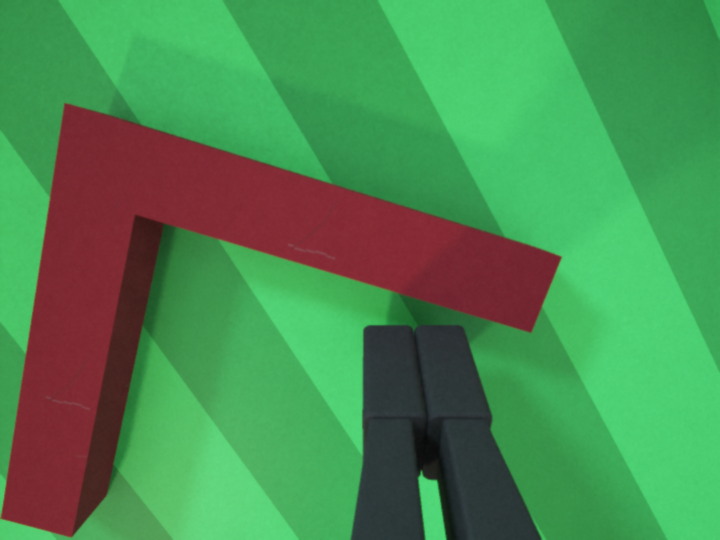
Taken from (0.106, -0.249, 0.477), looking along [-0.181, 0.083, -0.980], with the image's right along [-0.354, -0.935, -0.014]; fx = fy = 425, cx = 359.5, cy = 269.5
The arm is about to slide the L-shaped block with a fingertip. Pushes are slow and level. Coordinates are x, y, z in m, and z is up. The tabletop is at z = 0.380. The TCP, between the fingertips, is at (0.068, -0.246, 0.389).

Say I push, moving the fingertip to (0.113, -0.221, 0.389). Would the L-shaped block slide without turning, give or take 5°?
No
